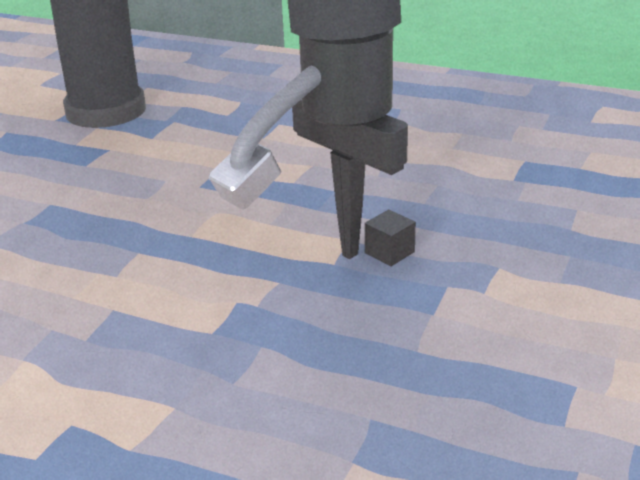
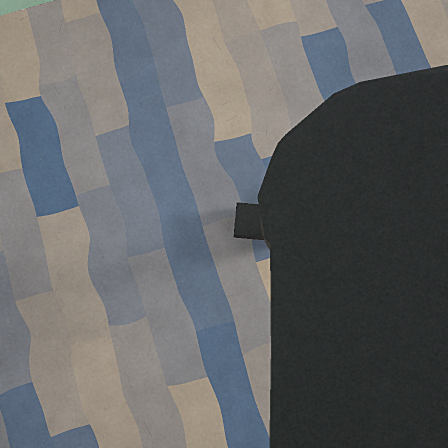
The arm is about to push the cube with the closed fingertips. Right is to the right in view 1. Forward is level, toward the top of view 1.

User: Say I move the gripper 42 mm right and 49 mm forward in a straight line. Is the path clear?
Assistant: No.
